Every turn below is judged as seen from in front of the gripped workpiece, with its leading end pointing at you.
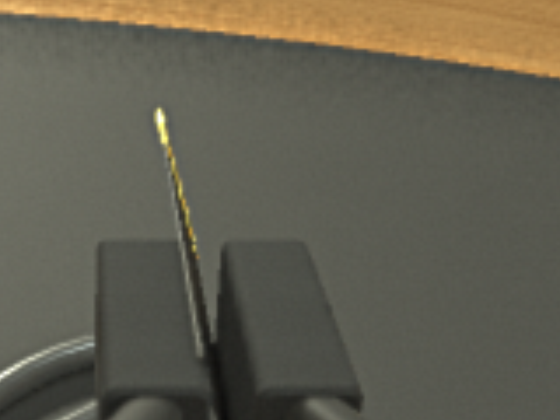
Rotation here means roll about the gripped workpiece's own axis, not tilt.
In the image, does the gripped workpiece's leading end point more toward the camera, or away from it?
away
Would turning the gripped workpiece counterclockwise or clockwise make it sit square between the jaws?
counterclockwise
